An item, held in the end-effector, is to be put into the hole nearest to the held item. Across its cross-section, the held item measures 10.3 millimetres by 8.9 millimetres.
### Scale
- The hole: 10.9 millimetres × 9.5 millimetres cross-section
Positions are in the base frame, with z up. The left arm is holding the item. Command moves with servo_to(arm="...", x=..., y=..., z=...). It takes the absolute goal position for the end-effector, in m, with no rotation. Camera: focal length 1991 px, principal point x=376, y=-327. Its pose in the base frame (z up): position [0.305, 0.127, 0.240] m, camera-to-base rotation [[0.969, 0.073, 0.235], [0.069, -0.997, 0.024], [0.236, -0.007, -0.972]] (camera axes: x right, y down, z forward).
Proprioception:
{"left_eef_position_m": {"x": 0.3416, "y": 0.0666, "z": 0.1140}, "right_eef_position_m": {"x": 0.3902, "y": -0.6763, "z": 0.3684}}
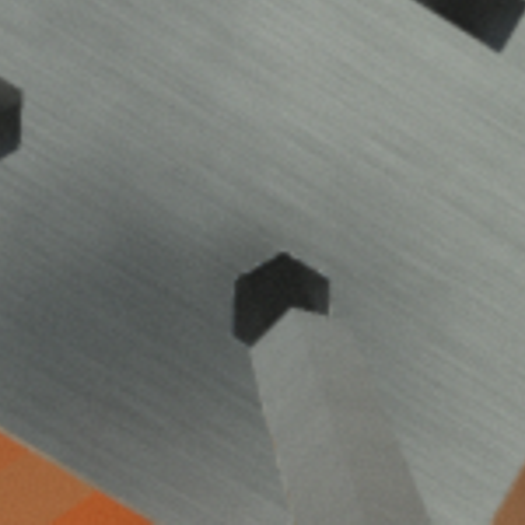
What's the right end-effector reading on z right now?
0.3684 m
